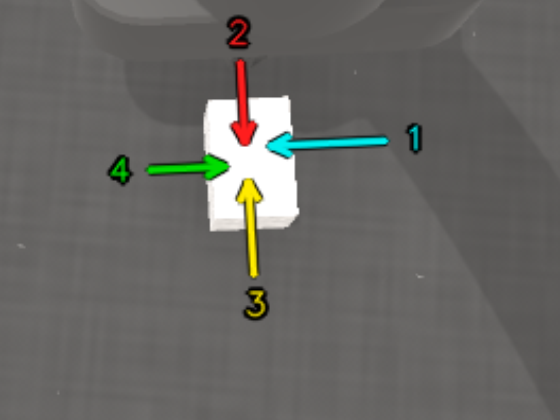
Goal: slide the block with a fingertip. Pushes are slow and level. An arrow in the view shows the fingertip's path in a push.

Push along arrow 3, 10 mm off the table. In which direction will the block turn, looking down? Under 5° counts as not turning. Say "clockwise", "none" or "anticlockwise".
none
